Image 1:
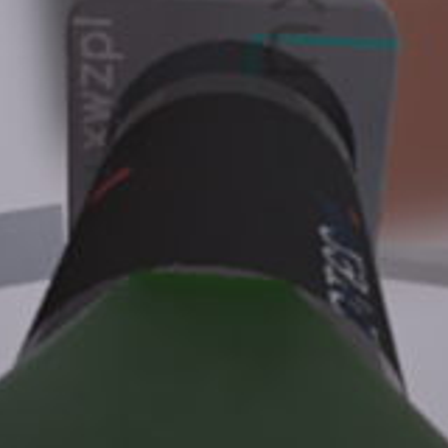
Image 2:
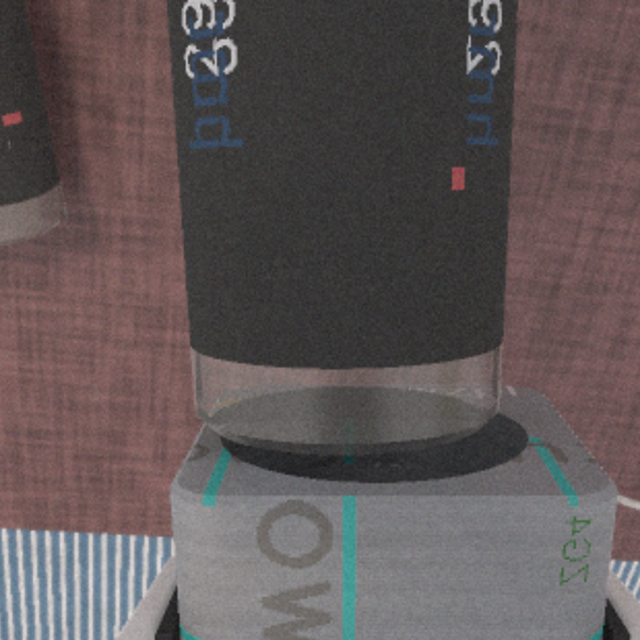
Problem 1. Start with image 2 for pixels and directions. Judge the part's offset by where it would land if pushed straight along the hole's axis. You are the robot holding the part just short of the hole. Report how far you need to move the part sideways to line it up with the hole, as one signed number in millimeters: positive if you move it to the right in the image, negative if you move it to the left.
+4 mm
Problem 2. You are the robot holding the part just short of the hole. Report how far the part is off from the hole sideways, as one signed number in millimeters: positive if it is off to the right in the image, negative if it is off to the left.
-4 mm
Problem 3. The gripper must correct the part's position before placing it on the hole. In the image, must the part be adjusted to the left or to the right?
To the right
